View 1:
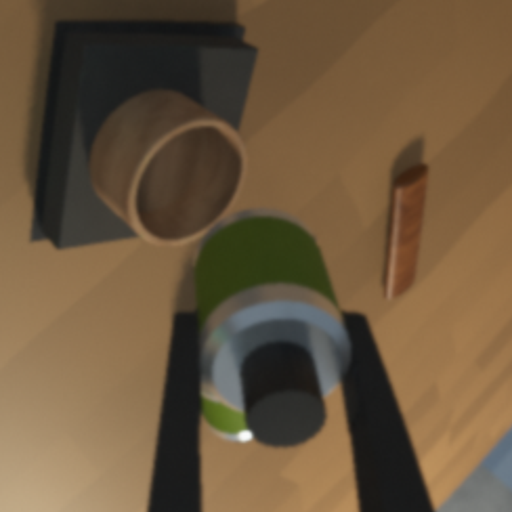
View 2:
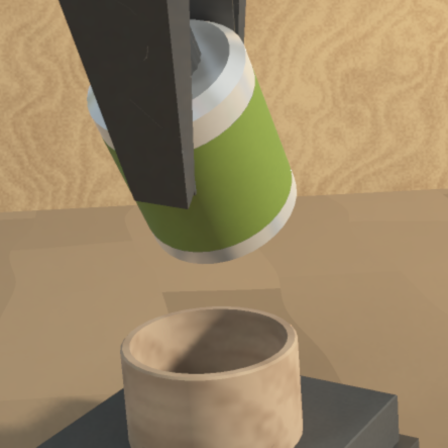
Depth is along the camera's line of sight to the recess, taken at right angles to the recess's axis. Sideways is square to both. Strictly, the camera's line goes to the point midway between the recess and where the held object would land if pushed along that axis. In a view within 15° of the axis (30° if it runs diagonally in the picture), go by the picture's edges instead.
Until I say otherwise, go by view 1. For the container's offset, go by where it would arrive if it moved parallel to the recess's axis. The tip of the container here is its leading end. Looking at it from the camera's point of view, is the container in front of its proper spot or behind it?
behind
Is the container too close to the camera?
No.
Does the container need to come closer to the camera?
Yes.
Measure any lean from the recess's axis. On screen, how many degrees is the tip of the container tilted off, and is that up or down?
20°, up
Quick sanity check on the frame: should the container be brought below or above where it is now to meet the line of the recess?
Above
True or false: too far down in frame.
True
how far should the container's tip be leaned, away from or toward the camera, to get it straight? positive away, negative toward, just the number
-25°
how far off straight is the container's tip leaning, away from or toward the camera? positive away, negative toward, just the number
+25°
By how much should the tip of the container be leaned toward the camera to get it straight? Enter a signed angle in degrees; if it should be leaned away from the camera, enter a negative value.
25°
